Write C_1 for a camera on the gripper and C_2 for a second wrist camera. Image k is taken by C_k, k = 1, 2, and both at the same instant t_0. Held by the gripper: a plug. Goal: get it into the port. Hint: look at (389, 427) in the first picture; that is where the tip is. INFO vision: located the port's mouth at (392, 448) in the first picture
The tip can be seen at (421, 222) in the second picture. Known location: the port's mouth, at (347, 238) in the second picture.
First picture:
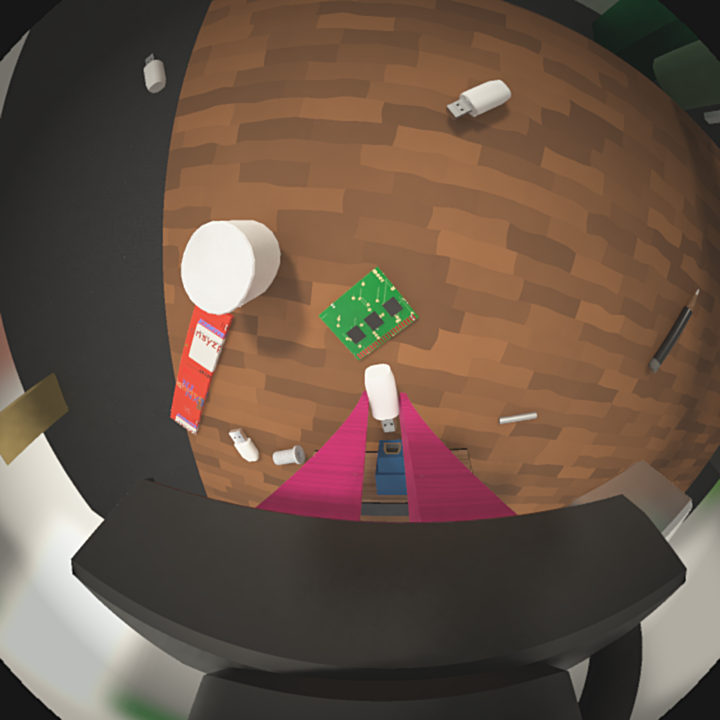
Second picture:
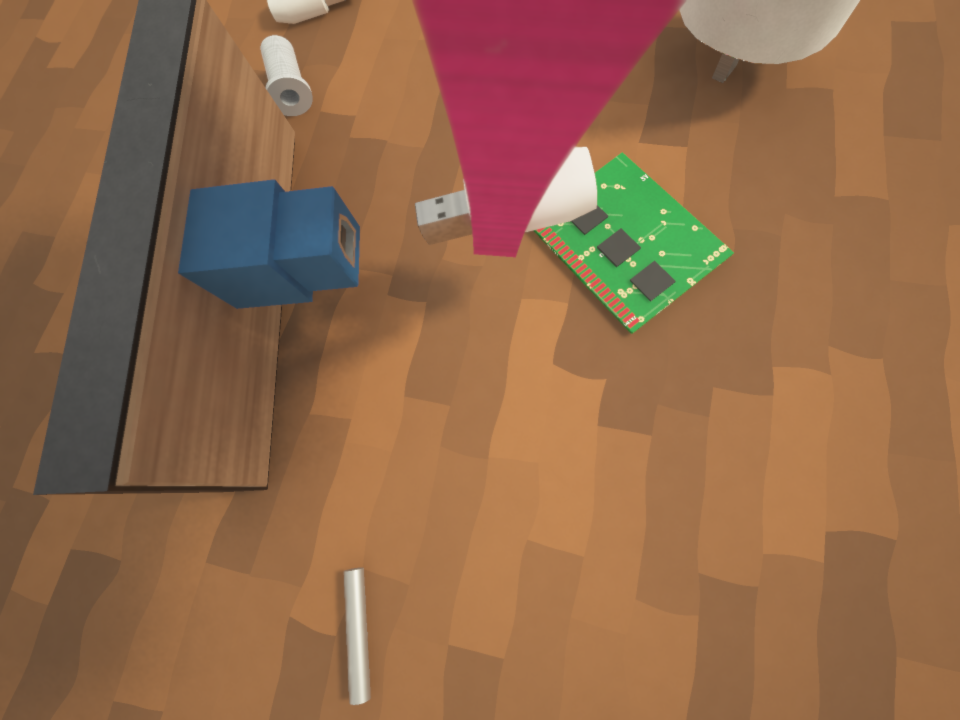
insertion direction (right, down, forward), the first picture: [0.10, 0.90, 0.43]
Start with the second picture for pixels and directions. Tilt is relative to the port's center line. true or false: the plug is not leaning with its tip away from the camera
false
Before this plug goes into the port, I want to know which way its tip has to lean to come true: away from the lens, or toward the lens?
Toward the lens
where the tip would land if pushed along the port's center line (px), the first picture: (391, 451)
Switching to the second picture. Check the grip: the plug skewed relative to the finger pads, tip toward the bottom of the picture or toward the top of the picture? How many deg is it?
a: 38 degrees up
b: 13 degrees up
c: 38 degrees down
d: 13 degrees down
d
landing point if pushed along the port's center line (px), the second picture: (343, 230)
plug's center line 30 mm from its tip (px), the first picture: (380, 384)
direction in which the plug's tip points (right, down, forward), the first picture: [0.21, 0.84, 0.49]
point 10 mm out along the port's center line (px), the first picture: (391, 435)
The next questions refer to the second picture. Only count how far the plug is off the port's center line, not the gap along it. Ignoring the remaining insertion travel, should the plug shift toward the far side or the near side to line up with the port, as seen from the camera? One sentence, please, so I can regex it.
It should shift toward the far side.
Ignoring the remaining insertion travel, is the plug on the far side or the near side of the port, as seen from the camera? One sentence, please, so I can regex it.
It is on the near side.
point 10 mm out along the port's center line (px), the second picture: (388, 234)
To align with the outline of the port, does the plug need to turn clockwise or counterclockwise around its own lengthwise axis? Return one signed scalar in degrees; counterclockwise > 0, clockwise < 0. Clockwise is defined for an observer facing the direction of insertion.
-4
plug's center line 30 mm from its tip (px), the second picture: (551, 188)
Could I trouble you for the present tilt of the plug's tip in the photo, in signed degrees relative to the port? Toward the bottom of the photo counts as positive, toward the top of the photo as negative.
+8°
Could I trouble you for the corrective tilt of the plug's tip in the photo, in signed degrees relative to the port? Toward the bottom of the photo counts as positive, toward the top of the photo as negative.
-8°
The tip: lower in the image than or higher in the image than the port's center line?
higher
